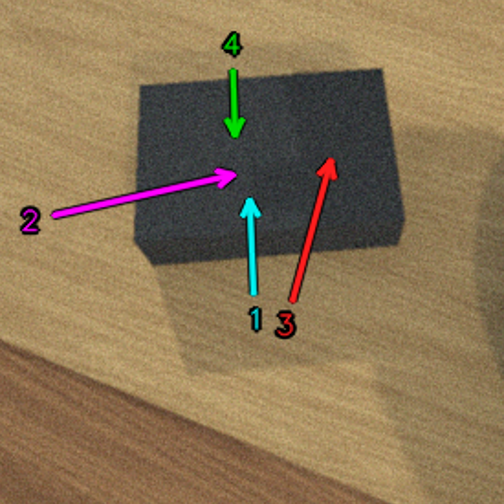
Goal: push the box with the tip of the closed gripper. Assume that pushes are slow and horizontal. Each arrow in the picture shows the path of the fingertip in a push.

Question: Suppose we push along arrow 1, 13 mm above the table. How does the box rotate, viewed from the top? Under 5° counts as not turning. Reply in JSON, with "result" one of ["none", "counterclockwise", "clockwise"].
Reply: {"result": "clockwise"}
